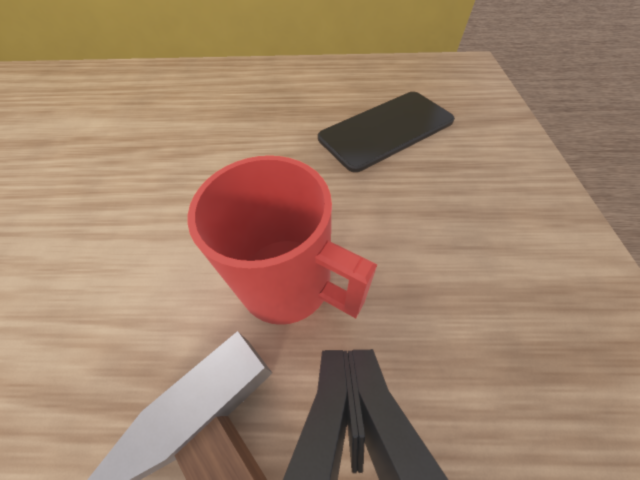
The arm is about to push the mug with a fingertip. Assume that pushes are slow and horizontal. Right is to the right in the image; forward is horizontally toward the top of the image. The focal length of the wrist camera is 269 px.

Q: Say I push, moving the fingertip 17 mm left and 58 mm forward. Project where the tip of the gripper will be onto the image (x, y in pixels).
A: (312, 257)

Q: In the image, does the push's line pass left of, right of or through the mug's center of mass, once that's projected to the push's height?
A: Right of it

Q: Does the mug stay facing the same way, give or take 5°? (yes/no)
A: no

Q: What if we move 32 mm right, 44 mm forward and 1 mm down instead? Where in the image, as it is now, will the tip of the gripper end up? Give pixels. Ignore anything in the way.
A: (400, 280)

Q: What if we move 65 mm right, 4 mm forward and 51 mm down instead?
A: (444, 368)

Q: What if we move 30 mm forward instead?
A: (344, 304)

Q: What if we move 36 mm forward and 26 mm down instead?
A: (341, 308)

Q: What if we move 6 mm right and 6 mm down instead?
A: (358, 367)

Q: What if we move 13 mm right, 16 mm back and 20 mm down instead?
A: (372, 407)
